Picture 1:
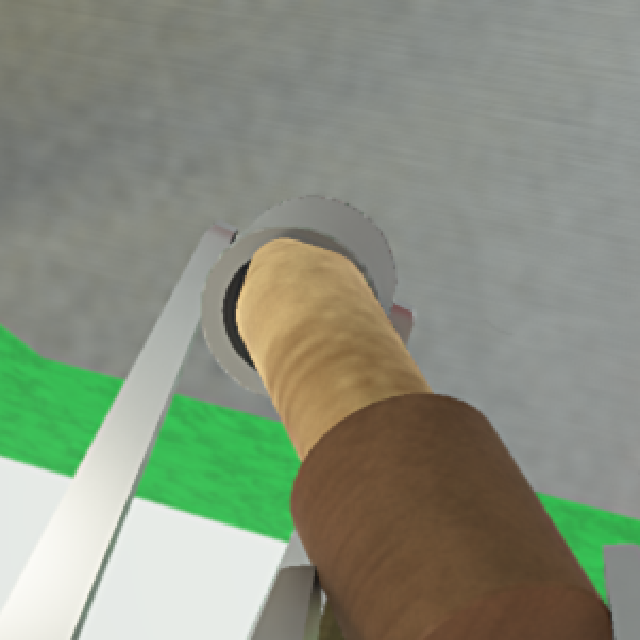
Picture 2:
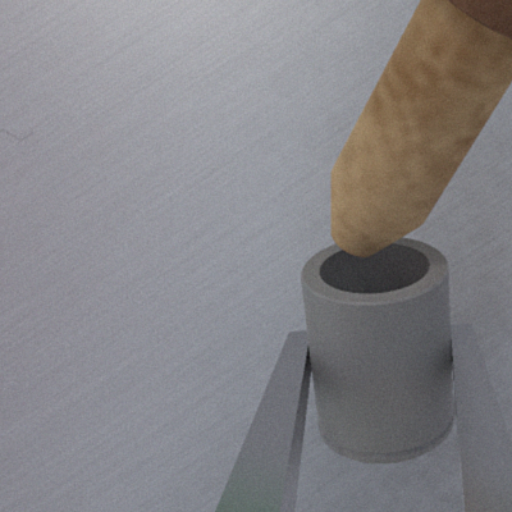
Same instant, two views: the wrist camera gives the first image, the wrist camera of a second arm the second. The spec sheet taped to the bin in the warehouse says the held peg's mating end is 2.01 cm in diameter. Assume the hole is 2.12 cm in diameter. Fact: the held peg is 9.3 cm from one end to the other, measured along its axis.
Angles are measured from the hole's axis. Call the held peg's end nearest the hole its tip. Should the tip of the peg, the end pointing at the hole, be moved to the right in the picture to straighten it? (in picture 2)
Yes
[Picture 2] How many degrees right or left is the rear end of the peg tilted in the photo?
28.3° right.
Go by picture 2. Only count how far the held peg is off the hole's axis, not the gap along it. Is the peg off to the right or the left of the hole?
It's off to the left.
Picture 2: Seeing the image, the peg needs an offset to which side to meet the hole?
The right
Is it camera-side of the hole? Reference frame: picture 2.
No.
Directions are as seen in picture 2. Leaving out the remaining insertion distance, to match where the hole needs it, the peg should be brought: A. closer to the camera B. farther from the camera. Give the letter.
A
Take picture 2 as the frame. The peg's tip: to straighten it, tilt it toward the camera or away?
Toward, by 14.2°.
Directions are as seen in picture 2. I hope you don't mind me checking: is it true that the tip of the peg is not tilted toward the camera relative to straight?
Yes
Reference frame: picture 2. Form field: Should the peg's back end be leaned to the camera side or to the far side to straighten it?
The back end should be leaned 14.2° to the far side.
